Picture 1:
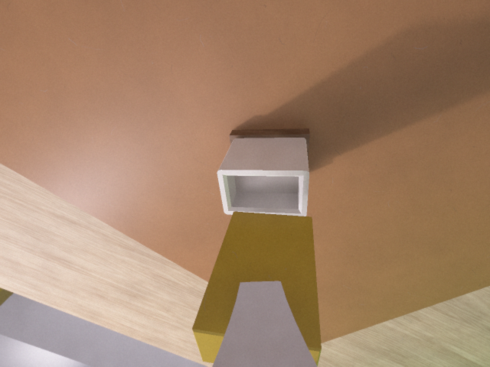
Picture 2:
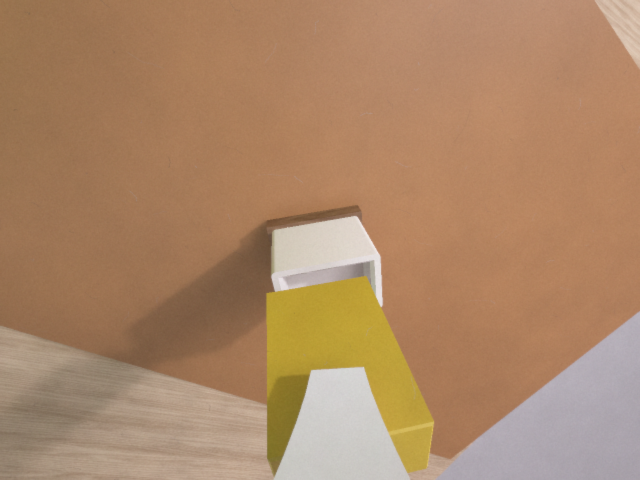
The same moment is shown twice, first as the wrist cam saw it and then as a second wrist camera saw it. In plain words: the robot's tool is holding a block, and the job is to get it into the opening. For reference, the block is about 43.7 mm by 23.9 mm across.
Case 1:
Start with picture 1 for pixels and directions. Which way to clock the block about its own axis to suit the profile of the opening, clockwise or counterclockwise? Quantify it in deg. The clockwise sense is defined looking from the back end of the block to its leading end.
1.5 deg counterclockwise
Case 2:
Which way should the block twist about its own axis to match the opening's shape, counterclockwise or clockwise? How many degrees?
1.5 deg counterclockwise
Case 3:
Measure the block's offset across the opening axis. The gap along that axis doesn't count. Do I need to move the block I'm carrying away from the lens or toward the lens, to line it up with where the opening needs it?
I need to move it toward the lens.
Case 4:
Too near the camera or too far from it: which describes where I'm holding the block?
Too far from it.
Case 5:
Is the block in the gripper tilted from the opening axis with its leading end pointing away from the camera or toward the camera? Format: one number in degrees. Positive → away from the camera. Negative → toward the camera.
1.5
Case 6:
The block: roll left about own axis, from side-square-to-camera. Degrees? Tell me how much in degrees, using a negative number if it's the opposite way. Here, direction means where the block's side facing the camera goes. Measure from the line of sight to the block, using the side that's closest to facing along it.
5.4
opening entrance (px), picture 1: [263, 194]
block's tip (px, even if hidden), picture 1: [271, 229]
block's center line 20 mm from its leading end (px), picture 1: [268, 255]
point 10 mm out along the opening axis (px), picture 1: [261, 204]
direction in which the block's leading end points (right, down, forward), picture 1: [0.16, -0.54, 0.83]
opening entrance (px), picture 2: [330, 291]
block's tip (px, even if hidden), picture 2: [319, 304]
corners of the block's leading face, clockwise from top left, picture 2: [268, 293], [364, 276], [365, 314], [277, 330]
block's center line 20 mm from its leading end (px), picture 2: [327, 337]
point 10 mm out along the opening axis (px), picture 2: [333, 303]
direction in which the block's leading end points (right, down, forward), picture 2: [-0.16, -0.49, 0.85]
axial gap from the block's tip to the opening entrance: 20.5 mm
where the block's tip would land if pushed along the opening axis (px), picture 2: [314, 278]
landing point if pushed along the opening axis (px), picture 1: [274, 207]
